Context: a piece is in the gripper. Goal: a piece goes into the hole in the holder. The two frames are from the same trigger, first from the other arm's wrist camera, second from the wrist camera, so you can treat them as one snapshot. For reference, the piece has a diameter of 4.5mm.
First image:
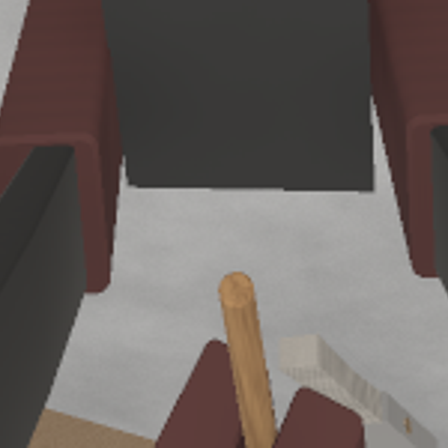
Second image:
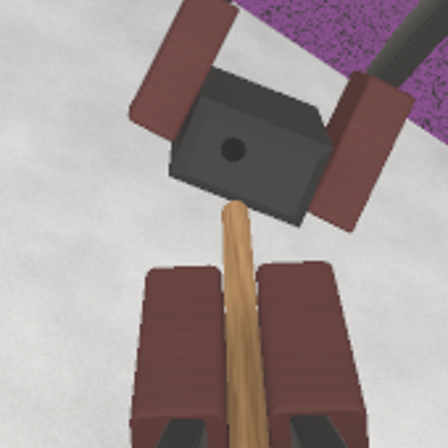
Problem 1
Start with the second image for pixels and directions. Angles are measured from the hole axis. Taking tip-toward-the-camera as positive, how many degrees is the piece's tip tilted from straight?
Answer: 5 degrees
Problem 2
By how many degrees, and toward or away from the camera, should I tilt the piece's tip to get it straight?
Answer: 5 degrees, away from the camera.
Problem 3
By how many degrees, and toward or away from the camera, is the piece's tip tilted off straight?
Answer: 5 degrees, toward the camera.
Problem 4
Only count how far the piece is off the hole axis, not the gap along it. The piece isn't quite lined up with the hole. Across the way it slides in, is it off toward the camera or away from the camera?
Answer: away
